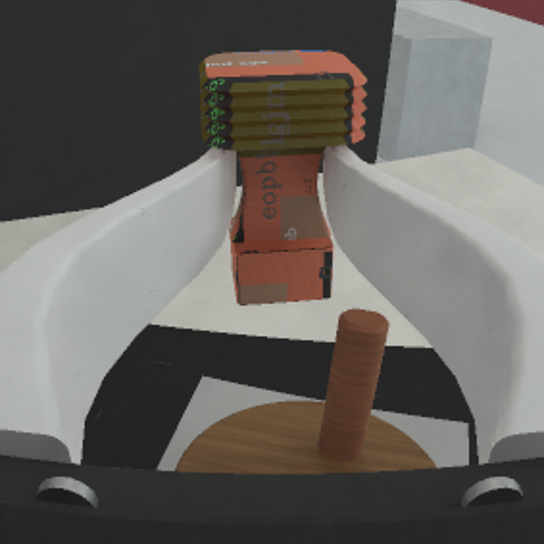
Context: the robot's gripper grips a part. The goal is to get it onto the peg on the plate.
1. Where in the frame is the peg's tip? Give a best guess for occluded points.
(364, 317)
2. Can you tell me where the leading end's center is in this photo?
(279, 282)
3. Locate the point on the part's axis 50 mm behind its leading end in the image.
(279, 75)
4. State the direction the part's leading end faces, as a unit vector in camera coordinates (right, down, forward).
[0.00, 0.94, 0.33]
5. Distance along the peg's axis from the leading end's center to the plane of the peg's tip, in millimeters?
11.7 mm
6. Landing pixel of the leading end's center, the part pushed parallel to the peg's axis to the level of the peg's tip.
(276, 321)
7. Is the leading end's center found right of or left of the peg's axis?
Left
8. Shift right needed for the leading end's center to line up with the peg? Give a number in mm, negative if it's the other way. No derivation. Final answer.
21.7
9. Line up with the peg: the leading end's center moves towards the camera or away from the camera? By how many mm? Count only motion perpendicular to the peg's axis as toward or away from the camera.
Away, 6.4 mm
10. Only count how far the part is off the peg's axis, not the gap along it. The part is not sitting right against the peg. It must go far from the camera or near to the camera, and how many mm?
Far from the camera, by 6.4 mm.
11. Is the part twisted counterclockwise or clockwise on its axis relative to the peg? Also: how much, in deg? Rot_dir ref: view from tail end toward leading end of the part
Counterclockwise, 20°
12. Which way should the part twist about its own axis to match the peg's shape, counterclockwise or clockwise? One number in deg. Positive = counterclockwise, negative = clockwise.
-20
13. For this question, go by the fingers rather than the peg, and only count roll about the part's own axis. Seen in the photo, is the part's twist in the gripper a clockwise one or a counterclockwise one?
It's a counterclockwise twist.
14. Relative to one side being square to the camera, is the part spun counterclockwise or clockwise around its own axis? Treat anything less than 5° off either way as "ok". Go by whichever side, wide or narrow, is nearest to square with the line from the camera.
Counterclockwise
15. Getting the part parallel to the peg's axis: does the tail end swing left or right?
Right
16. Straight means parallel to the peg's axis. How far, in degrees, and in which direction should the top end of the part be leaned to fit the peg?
5° to the right
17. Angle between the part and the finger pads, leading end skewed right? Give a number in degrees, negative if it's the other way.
0
